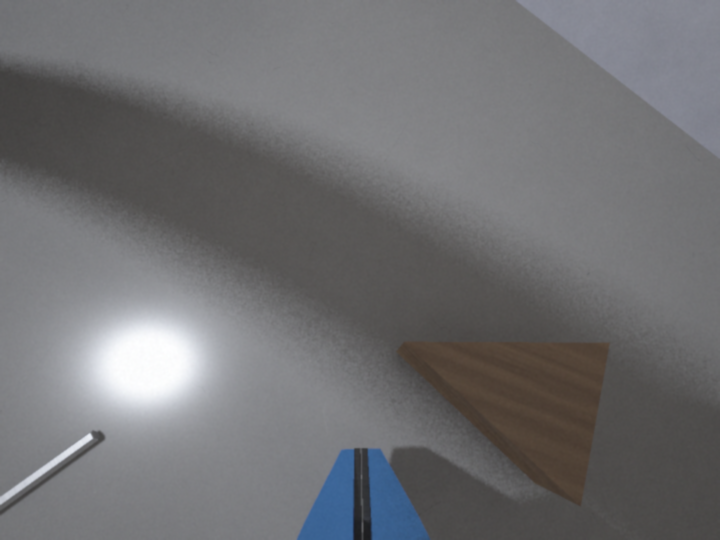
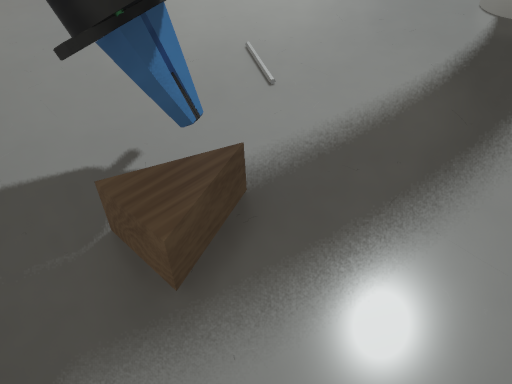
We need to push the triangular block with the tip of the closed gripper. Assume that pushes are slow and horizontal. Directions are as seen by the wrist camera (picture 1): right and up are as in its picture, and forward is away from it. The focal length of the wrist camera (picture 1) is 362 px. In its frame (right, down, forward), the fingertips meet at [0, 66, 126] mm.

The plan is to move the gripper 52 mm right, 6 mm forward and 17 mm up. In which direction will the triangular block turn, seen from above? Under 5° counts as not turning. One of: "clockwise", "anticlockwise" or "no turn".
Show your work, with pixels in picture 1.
The push goes from [361, 459] to [502, 404].
In picture 1, it goes mostly right.
The center of mass is at [511, 392]. Projected to the push's height, it's at [524, 392].
The push's line passes through the center of mass.
Pushing right, through the center of mass, slides it with almost no turn.
Answer: no turn
